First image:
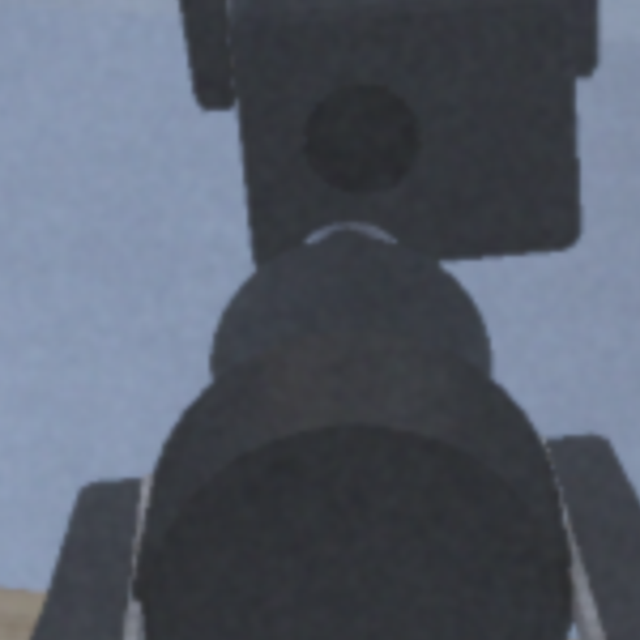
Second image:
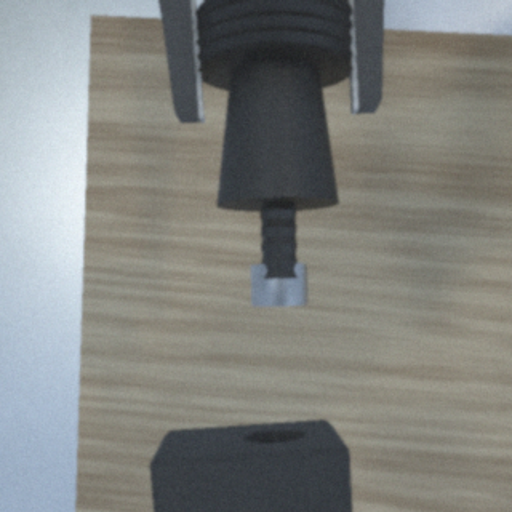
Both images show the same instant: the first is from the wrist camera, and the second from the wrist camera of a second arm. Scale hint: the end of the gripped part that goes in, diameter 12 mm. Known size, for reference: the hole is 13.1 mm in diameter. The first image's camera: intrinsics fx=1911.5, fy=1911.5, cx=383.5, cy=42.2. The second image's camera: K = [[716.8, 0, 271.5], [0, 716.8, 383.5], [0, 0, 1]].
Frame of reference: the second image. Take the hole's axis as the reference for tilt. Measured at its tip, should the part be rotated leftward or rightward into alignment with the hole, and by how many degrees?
Rightward, 2°

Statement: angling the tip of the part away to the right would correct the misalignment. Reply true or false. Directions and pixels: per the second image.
true

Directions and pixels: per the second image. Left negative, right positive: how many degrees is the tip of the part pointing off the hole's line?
-2°

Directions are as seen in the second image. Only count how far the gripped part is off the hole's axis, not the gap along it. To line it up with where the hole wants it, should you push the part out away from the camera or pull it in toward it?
Pull in

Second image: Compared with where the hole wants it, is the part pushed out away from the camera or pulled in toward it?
Pushed out

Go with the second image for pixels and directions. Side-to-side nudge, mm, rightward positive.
-2.7 mm

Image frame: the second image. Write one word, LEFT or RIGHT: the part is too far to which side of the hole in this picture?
RIGHT
